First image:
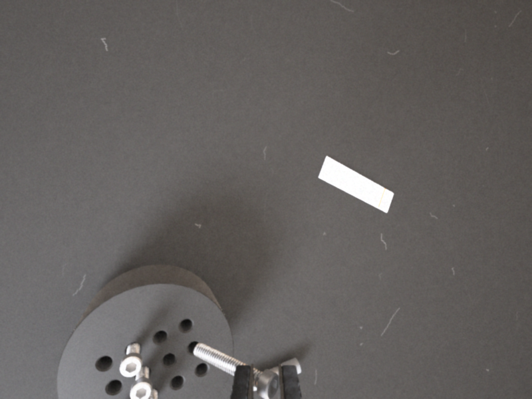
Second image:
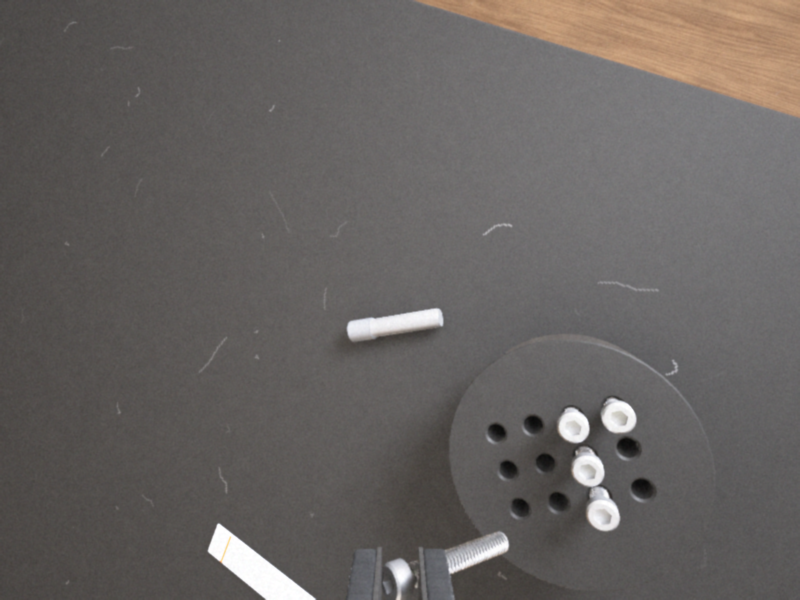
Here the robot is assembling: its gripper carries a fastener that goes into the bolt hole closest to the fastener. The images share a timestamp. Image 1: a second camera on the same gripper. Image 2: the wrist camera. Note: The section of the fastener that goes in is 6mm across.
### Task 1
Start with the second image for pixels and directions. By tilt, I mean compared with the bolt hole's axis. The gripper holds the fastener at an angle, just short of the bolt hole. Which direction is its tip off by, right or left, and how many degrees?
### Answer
Right, 34 degrees
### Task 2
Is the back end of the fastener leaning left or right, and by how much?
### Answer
Left, 34°
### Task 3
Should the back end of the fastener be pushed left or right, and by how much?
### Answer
Right, 34°
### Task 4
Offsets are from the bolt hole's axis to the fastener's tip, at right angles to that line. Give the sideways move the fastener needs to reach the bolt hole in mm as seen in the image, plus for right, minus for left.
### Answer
+3.0 mm
